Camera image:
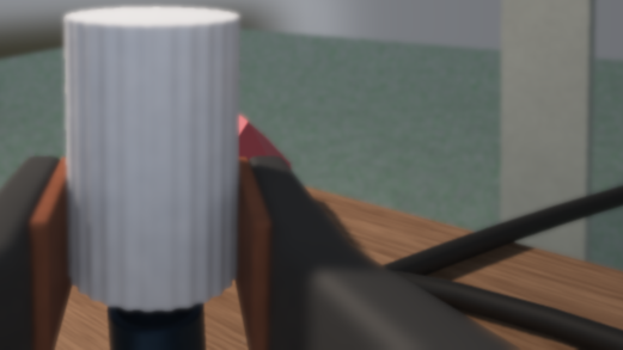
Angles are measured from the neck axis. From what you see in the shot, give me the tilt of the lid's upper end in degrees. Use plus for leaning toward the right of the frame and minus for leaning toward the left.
3°
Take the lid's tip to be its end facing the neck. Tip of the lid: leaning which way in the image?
Left
